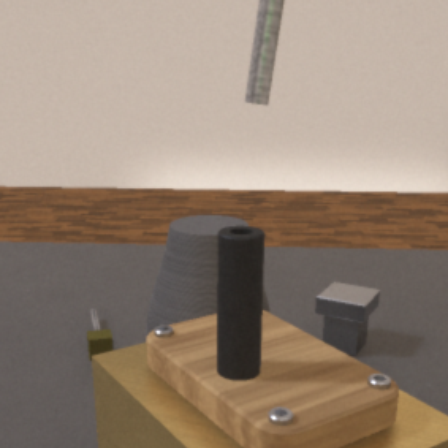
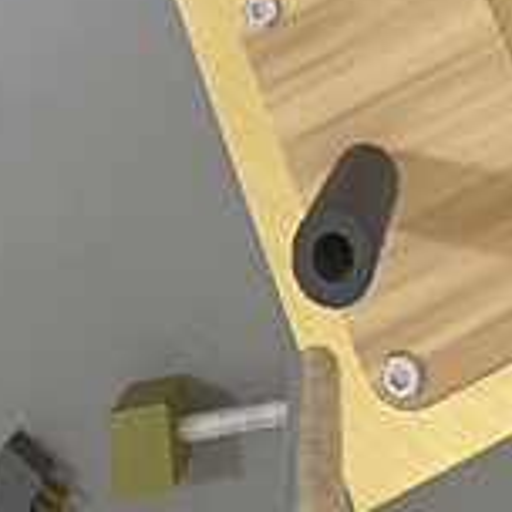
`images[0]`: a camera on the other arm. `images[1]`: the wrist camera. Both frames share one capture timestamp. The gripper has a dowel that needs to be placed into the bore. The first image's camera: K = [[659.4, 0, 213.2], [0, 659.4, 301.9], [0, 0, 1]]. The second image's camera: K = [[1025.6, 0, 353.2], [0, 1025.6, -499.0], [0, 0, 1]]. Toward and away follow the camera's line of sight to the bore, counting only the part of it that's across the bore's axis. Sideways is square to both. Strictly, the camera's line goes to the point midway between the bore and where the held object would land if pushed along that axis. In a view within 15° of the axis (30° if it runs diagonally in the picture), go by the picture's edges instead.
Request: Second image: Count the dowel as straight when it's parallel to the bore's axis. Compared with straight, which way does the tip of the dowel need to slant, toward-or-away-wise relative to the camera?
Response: Toward the camera

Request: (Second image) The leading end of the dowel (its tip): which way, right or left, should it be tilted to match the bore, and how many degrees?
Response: Right, 6°

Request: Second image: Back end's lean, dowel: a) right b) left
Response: a

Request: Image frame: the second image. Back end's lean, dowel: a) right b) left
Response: a

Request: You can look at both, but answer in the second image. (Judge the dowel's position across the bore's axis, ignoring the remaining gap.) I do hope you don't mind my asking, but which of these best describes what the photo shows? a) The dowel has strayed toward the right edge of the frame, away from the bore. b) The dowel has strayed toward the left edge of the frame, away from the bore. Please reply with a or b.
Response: a

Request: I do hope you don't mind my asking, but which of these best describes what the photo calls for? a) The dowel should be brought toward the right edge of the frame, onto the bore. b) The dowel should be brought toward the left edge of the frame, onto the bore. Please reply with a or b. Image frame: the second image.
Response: b

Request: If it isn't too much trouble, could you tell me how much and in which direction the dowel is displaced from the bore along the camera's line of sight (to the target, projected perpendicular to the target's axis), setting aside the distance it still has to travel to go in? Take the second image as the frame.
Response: 0.8 mm away from the camera

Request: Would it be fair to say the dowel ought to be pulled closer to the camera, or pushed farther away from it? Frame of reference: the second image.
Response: pulled
